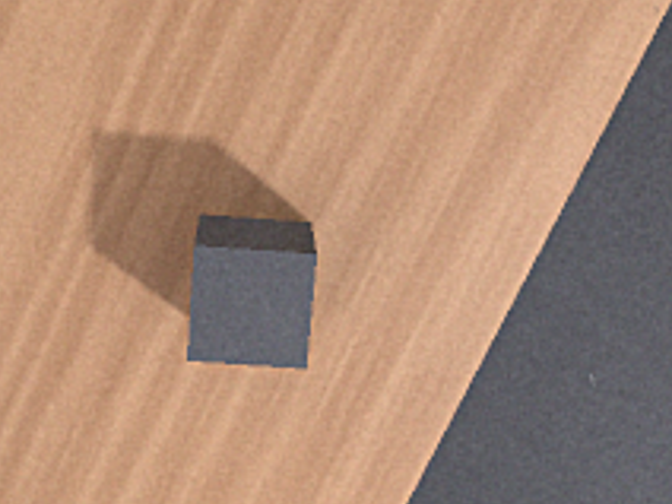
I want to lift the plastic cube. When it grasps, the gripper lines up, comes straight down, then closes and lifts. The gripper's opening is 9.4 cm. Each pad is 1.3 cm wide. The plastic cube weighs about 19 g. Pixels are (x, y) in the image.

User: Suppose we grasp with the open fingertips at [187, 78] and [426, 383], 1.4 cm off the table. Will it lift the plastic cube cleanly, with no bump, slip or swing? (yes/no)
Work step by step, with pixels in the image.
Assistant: Way in: clear.
The fingers overlap it by 1.4 cm from their tips.
They meet a corner or a slope.
That's too steep for friction to hold.
Answer: no
